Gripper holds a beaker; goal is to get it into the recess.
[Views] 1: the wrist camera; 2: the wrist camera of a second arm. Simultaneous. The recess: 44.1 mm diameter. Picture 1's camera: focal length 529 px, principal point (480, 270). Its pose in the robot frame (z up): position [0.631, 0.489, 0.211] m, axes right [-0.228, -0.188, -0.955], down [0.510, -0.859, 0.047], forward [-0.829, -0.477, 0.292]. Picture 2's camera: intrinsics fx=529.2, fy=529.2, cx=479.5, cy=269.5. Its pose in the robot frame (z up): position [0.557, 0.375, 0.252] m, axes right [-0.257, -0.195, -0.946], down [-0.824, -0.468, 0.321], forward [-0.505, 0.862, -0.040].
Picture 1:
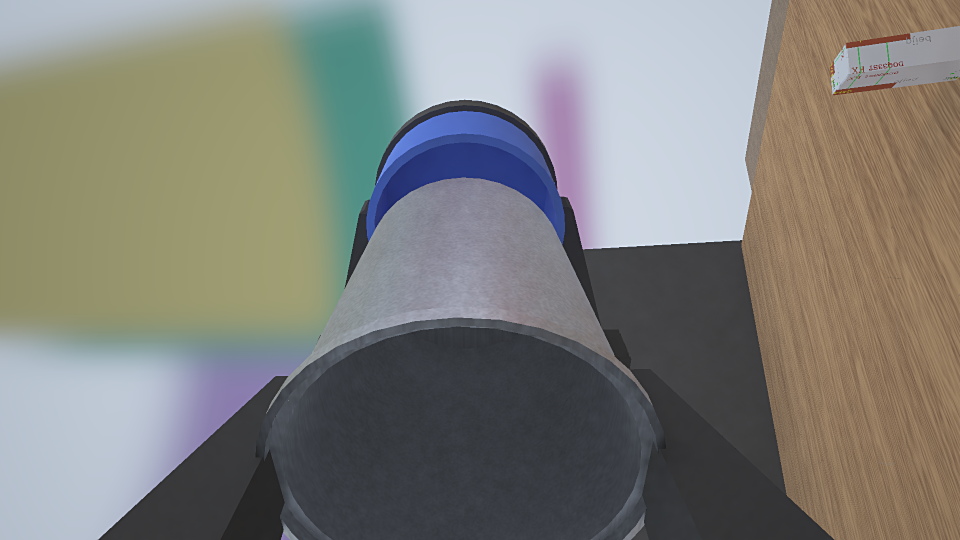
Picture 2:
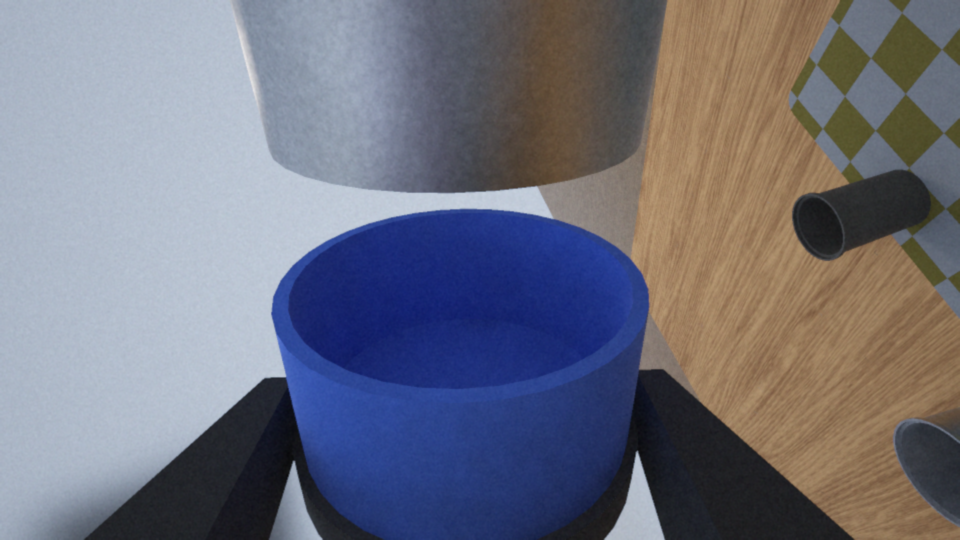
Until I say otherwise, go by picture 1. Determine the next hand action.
It's lined up and straight, so push it straight in.
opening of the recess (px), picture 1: (466, 232)
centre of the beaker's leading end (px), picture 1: (465, 271)
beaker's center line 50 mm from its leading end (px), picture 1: (463, 460)
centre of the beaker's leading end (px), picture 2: (456, 130)
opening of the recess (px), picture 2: (461, 276)
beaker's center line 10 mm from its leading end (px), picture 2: (453, 36)
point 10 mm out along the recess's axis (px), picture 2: (459, 206)
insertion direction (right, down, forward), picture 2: [0.01, 0.88, 0.48]
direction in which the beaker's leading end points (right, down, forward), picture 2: [0.01, 0.88, 0.48]
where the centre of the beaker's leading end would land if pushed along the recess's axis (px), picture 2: (461, 276)
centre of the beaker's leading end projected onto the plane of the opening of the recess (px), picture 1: (466, 232)
